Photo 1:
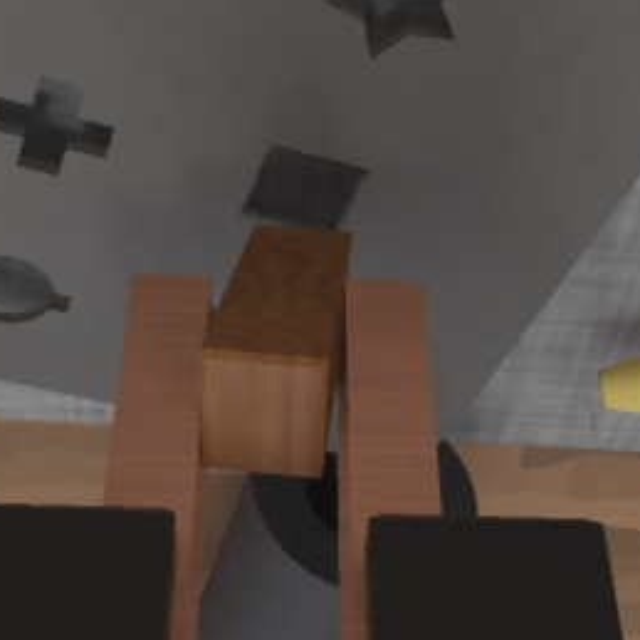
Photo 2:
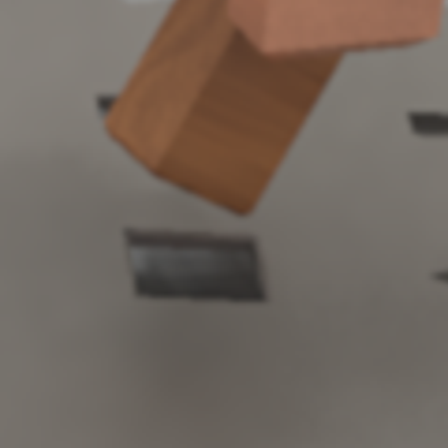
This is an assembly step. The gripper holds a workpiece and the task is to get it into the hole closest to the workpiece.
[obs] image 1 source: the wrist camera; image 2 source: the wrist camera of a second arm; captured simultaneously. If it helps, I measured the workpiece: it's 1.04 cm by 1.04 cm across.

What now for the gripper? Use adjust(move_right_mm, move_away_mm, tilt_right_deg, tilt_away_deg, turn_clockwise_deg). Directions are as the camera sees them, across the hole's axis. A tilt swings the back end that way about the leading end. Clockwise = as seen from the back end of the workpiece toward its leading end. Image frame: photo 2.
adjust(2.9, 1.3, -23, -19, 18)
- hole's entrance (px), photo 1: [304, 194]
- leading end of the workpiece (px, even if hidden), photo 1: [301, 273]
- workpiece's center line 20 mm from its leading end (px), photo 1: [282, 339]
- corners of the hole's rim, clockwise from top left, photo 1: [273, 146], [368, 172], [333, 238], [241, 215]
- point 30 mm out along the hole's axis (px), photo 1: [302, 416]
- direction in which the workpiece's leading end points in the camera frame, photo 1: [0.10, -0.29, 0.95]
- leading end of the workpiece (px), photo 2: [173, 175]
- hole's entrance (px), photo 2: [197, 265]
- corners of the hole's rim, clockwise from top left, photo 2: [128, 230], [254, 236], [268, 300], [137, 294]
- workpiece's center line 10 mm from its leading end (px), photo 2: [233, 71]
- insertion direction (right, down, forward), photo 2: [-0.10, 0.86, 0.50]
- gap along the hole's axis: 8.9 mm
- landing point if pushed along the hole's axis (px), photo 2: [162, 268]
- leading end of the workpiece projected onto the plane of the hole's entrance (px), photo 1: [302, 214]
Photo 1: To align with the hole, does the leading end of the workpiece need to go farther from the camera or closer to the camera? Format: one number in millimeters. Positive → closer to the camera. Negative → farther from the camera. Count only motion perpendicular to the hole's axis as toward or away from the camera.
3.1
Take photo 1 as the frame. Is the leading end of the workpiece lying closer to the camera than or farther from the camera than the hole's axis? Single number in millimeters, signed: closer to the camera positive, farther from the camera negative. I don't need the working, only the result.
-3.1
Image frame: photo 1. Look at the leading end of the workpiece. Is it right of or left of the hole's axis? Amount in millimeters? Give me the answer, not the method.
0.2 mm left
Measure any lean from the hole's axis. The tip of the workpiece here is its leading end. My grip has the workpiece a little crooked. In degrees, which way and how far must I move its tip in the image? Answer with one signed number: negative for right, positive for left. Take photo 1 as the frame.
5°
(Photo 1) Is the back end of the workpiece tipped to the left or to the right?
left
